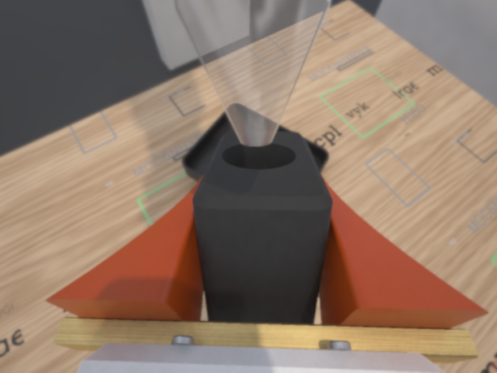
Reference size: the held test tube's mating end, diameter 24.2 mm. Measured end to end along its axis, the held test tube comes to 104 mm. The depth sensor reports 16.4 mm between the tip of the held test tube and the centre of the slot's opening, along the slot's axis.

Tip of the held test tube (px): (256, 141)
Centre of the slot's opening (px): (258, 154)
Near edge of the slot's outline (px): (258, 169)
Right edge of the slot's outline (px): (295, 154)
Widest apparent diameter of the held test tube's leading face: 31 px
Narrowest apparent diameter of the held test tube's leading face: 9 px
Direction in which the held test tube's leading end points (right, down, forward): [0.03, 0.90, 0.43]
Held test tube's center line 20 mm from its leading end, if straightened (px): (256, 22)
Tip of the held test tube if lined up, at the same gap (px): (258, 105)
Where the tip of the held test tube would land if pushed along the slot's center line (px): (256, 211)

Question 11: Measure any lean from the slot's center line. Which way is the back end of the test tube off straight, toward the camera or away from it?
Away from the camera, by 2°.

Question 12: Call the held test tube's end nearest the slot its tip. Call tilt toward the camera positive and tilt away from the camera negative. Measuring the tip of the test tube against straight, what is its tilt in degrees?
+2°

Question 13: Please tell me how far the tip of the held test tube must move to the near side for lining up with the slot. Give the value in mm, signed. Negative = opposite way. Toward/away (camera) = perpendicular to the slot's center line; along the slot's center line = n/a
-36.2

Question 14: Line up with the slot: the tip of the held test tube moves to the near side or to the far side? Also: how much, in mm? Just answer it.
Far side, 36.2 mm
